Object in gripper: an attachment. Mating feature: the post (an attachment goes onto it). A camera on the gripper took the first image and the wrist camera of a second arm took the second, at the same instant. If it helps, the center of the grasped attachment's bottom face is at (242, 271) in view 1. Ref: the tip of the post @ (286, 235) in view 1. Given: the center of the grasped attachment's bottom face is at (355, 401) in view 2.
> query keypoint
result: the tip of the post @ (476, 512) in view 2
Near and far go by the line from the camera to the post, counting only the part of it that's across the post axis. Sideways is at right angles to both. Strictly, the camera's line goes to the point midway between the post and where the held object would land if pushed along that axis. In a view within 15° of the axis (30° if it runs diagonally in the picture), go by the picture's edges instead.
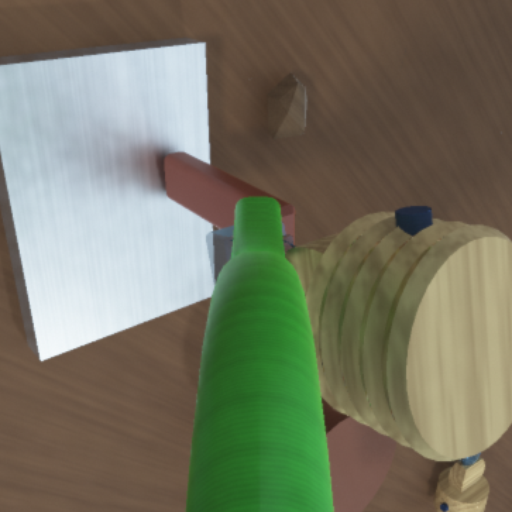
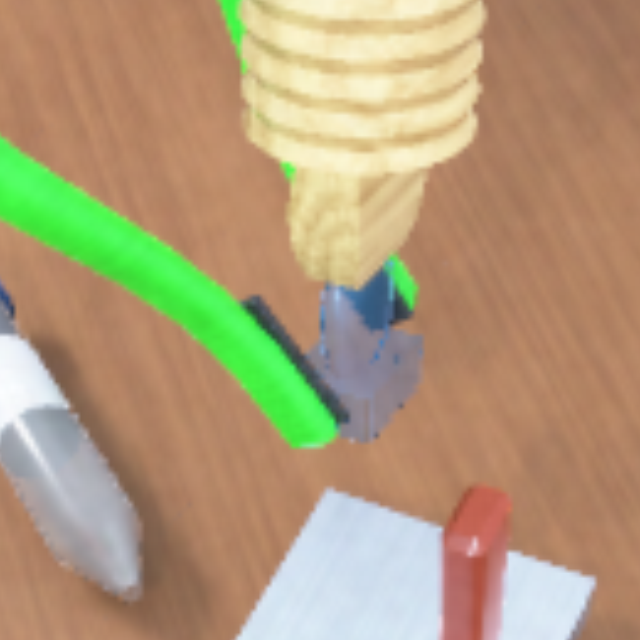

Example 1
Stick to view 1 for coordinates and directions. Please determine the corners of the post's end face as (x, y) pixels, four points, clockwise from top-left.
(279, 217), (294, 213), (293, 252), (279, 257)
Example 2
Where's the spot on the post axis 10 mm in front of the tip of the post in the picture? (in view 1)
(310, 248)
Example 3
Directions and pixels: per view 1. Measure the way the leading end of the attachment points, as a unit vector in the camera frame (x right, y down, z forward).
[-0.59, -0.15, 0.79]
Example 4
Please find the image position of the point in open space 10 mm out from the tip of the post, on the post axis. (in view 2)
(478, 473)
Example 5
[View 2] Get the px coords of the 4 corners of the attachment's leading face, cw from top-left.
(342, 359), (422, 382), (369, 446), (284, 421)
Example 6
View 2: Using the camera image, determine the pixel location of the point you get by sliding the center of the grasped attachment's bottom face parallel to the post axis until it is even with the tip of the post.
(358, 457)
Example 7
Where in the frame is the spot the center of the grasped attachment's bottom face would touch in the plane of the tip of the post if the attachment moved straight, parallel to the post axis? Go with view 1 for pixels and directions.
(209, 250)
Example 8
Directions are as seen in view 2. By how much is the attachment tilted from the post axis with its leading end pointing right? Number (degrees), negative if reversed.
-3
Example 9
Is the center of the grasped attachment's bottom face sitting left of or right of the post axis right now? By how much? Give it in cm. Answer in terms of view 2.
2.16 cm left
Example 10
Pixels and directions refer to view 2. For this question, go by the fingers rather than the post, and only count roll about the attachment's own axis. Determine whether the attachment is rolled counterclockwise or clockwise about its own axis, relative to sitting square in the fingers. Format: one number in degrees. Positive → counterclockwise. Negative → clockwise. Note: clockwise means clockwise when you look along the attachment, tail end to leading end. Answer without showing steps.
0
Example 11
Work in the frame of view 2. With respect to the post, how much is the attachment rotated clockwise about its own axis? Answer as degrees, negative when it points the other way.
0
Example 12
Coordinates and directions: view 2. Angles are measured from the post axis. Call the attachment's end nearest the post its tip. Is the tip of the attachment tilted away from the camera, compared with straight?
No
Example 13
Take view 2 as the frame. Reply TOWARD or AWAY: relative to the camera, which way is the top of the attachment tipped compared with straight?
AWAY
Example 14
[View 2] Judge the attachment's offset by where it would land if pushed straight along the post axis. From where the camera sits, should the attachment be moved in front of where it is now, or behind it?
in front
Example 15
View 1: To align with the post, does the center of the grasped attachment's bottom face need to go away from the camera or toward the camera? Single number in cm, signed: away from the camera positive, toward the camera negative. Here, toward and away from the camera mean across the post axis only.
2.13
